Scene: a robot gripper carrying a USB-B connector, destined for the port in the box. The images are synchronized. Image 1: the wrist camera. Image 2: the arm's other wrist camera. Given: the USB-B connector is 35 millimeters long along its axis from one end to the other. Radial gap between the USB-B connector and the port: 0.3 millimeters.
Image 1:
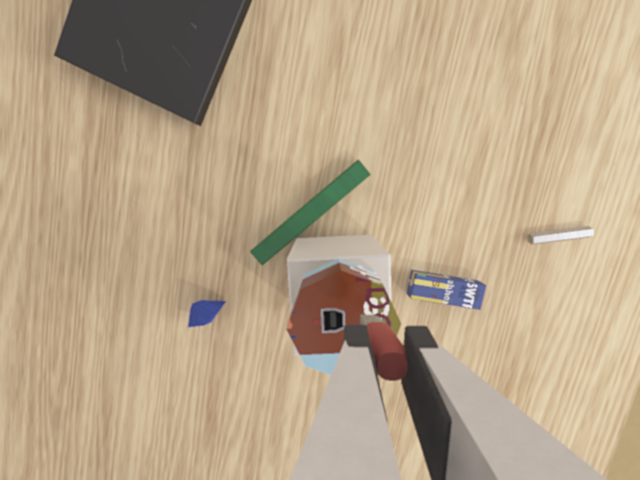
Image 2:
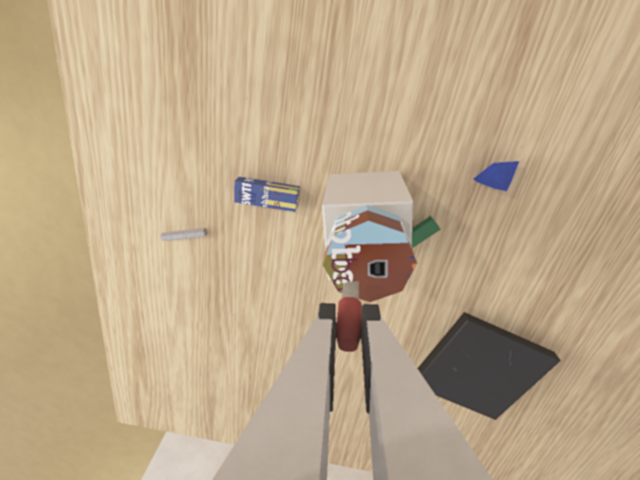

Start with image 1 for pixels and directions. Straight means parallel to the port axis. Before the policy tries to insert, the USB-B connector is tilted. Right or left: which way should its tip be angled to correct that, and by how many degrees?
Right, 2.6 degrees

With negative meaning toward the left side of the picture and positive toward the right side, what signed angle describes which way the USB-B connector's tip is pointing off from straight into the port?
-2.6°

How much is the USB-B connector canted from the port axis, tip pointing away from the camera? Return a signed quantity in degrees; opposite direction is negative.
5.3

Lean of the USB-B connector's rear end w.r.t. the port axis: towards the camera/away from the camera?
Towards
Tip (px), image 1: (370, 325)
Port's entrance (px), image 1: (333, 320)
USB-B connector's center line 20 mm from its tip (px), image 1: (381, 345)
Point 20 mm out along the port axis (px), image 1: (335, 343)
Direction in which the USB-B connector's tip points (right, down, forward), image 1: [-0.01, -0.05, 1.00]
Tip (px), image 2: (350, 287)
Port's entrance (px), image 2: (377, 269)
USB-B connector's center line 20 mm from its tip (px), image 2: (349, 317)
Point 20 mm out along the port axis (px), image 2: (380, 292)
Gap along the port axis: 12 mm
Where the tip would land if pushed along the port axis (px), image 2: (351, 274)
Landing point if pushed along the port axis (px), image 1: (366, 312)

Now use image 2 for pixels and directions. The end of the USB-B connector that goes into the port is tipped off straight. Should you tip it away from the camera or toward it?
away

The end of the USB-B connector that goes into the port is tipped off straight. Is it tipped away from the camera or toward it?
toward
